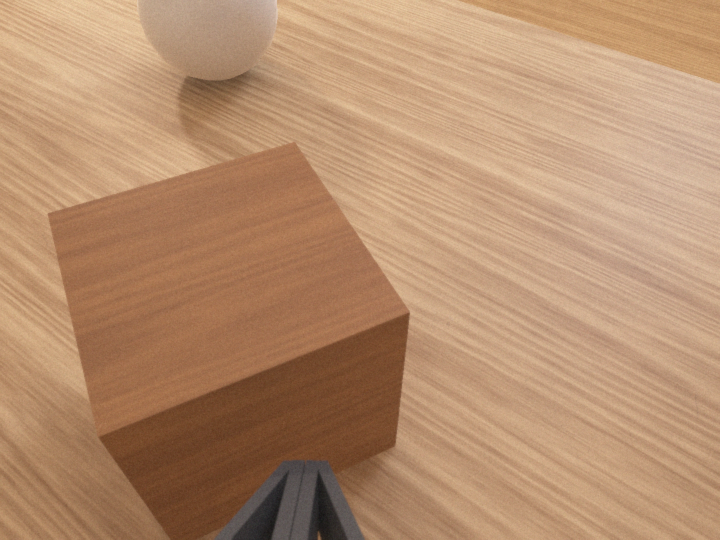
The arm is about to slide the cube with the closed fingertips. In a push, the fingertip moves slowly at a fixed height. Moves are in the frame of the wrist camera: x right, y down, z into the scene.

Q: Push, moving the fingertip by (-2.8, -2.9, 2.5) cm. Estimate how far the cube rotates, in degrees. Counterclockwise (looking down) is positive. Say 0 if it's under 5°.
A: -22

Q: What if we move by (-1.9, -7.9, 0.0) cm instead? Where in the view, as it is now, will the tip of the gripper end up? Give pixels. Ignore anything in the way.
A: (208, 78)
